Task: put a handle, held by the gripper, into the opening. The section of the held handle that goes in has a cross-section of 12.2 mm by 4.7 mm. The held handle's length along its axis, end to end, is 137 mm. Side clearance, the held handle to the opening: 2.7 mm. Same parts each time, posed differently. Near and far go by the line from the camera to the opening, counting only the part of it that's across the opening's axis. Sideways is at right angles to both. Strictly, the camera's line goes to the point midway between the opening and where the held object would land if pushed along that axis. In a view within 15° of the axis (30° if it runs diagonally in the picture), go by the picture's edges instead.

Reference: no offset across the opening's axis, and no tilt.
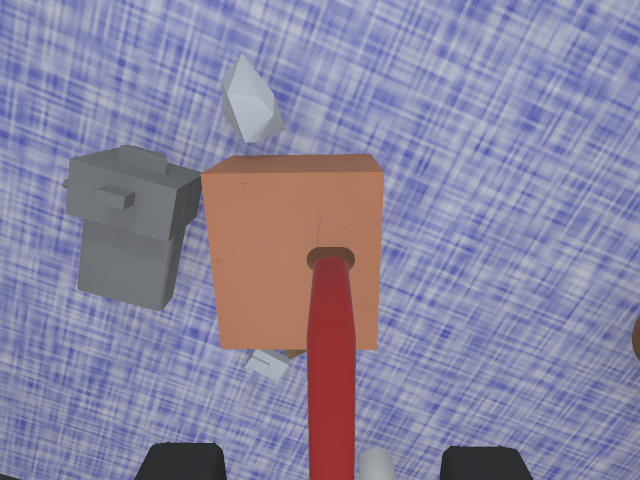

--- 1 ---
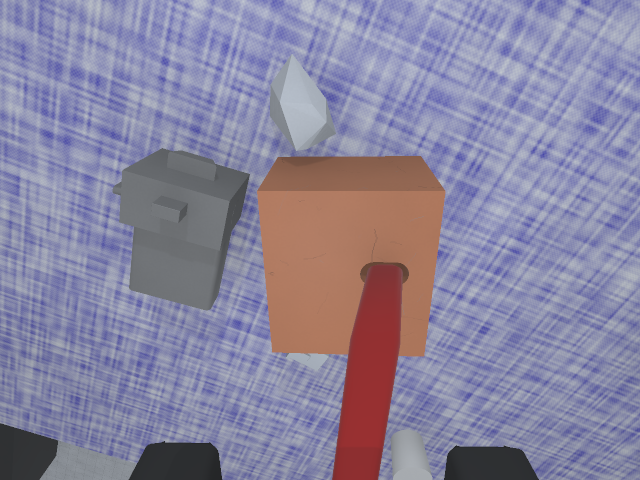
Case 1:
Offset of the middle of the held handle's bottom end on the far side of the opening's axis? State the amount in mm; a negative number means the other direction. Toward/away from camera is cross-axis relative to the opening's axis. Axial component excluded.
-3.2
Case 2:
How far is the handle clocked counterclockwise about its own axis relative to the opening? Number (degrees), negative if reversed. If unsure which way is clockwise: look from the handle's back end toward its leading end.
+3
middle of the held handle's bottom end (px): (385, 268)
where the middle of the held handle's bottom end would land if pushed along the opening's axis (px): (385, 266)
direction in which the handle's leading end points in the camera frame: [0.22, -0.31, 0.93]
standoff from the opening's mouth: 1.0 mm

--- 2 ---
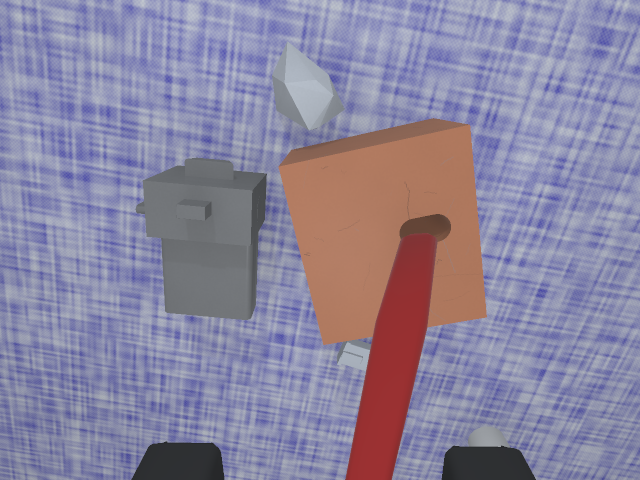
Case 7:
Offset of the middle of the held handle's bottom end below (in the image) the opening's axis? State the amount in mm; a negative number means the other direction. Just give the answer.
+1.7
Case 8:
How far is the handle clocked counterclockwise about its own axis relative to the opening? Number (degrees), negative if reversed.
-1
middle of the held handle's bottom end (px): (419, 237)
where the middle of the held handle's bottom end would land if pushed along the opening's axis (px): (418, 235)
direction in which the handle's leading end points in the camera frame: [0.31, -0.43, 0.85]
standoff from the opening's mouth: 2.2 mm

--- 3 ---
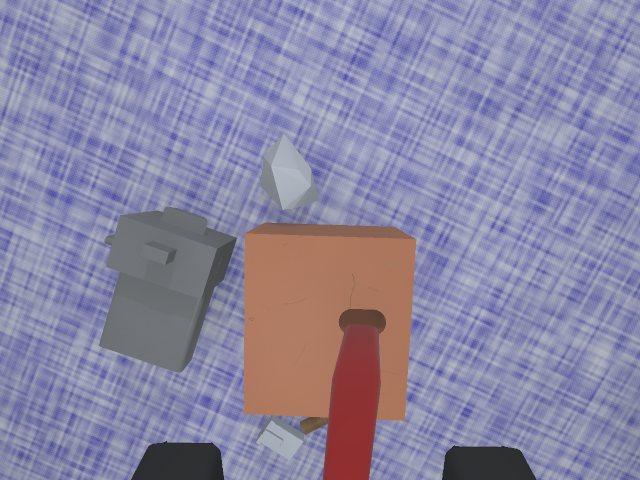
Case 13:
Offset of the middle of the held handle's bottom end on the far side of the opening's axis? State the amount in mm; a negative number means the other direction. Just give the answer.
+2.1
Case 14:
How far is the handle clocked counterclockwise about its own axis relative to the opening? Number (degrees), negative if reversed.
-1
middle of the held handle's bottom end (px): (362, 328)
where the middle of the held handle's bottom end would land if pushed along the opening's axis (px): (361, 328)
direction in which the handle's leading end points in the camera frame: [0.14, -0.05, 0.99]
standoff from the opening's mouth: 0.6 mm

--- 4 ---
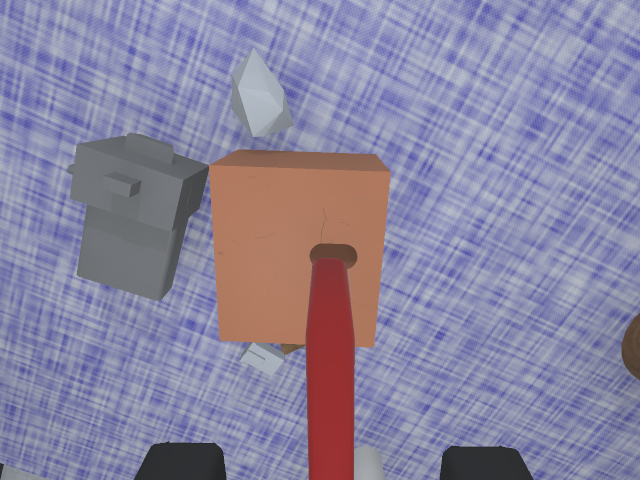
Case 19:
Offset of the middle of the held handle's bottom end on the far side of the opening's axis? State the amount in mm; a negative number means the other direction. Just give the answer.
+0.8
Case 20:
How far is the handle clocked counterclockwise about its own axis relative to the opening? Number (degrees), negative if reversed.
0
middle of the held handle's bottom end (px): (329, 261)
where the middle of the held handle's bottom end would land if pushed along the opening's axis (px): (329, 258)
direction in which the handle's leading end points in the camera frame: [0.03, -0.33, 0.94]
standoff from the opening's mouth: 2.6 mm

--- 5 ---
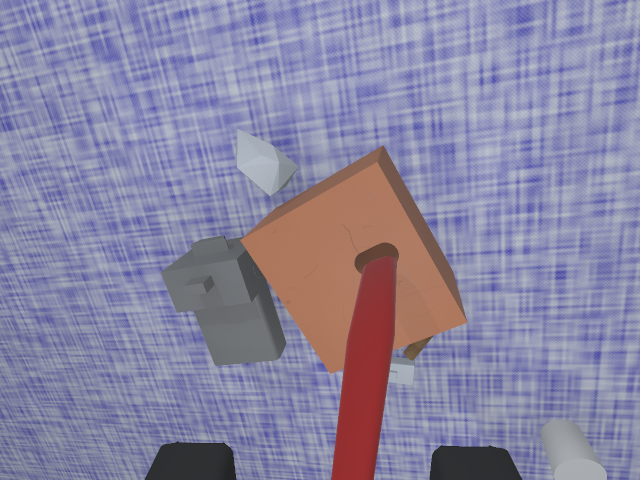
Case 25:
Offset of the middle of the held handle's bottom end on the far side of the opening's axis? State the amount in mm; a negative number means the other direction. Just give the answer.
-2.5
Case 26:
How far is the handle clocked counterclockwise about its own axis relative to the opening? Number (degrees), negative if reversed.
-7
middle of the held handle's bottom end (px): (380, 261)
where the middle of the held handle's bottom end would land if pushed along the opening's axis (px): (381, 254)
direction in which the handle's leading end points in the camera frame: [0.20, -0.33, 0.92]
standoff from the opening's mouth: 7.3 mm

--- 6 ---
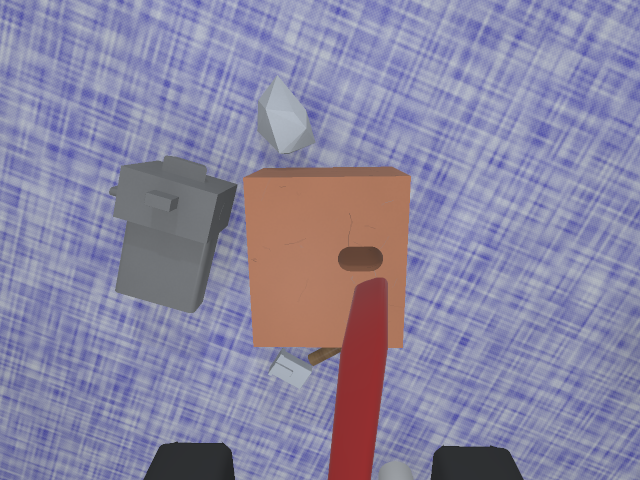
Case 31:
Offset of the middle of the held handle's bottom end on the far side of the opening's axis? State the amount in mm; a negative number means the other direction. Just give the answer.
+6.1
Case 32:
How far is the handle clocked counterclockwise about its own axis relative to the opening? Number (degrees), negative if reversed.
+22
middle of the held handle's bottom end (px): (371, 282)
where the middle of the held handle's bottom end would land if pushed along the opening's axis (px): (368, 272)
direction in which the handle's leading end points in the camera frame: [0.17, -0.25, 0.95]
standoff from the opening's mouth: 11.5 mm

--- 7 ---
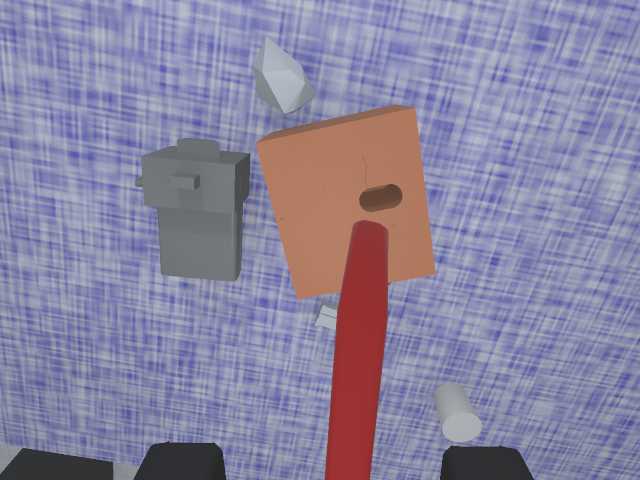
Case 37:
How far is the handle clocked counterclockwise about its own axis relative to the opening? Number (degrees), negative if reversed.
-22
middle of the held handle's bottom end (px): (370, 224)
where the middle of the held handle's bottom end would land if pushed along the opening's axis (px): (364, 204)
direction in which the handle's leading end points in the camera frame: [0.16, -0.48, 0.86]
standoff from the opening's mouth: 26.8 mm
